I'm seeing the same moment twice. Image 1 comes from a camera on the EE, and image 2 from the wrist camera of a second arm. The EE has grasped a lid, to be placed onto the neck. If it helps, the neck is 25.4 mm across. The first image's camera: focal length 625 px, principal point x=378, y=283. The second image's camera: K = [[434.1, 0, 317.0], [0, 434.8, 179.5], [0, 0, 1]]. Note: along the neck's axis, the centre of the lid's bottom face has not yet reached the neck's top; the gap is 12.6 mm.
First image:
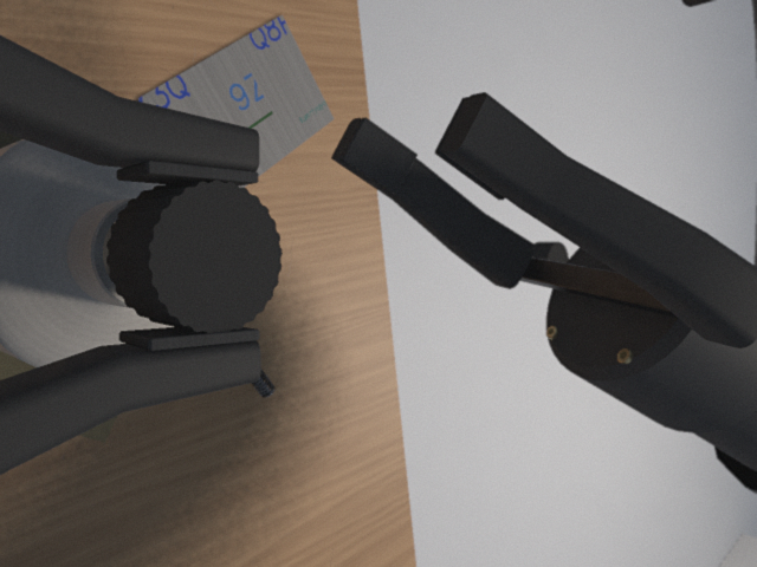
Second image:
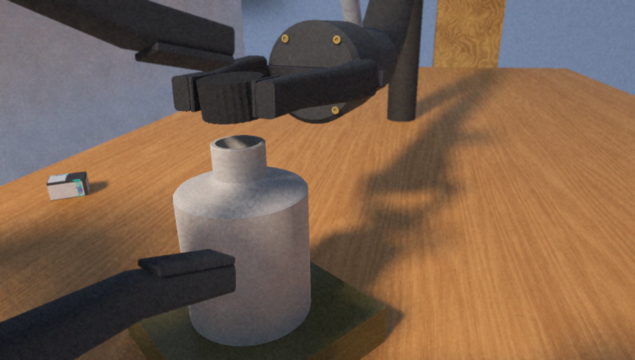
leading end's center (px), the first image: x=176, y=254
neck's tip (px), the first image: x=150, y=254
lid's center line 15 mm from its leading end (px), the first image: x=216, y=257
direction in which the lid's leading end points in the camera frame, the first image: [-0.74, -0.07, 0.67]
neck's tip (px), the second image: x=237, y=142
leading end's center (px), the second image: x=235, y=115
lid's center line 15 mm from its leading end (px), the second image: x=230, y=81
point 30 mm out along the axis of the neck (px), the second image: x=232, y=75
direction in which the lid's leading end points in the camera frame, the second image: [0.06, 0.91, 0.41]
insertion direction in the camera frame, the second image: [0.02, 0.93, 0.36]
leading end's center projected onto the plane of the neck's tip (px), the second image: x=237, y=142
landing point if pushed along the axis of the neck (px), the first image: x=150, y=254
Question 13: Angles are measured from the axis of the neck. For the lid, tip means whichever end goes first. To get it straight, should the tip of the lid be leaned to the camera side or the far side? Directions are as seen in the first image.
Lean it 3.6° to the far side.
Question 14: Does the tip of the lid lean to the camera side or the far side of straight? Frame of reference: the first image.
It leans to the camera side, by 3.6°.
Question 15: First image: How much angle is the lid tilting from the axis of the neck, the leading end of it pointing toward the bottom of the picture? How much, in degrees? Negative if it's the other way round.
-1.2
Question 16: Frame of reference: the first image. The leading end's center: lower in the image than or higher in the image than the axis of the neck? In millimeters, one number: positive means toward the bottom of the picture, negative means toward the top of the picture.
0
